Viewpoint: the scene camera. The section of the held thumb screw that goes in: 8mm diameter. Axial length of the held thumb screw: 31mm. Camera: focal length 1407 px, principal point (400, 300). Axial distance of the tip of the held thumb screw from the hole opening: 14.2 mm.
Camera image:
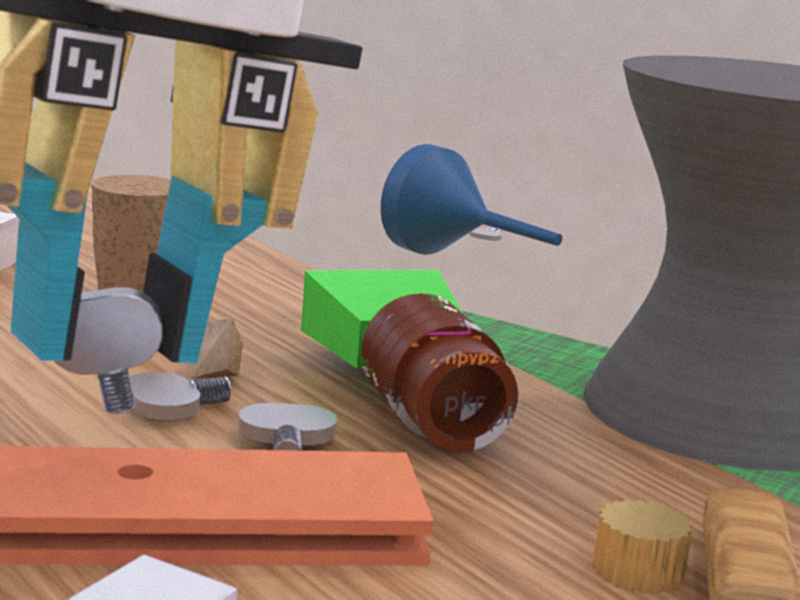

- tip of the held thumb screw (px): (120, 407)
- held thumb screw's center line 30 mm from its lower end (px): (96, 297)
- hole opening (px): (135, 471)
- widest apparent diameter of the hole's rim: 36 px
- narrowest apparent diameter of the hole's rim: 15 px
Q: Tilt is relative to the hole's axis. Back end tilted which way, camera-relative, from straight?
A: Toward the camera.
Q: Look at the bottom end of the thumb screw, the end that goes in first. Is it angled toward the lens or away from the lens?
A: away
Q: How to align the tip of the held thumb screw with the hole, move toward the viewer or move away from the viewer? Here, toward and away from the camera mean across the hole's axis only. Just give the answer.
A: toward
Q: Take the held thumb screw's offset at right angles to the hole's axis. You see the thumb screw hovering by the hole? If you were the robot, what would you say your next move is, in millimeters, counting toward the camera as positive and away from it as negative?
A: +7 mm
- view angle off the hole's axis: 66°
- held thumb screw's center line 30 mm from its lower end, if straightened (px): (123, 292)
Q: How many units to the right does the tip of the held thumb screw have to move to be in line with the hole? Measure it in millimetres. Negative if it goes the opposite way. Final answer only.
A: 4
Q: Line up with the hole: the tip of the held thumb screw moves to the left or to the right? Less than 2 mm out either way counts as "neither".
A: right
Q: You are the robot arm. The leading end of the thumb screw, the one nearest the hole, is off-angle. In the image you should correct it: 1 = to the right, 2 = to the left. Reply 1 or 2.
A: 2
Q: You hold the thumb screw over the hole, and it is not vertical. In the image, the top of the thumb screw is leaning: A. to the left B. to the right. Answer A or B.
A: A
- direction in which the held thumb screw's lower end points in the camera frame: [0.11, 0.91, 0.40]
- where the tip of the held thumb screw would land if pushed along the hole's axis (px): (118, 460)
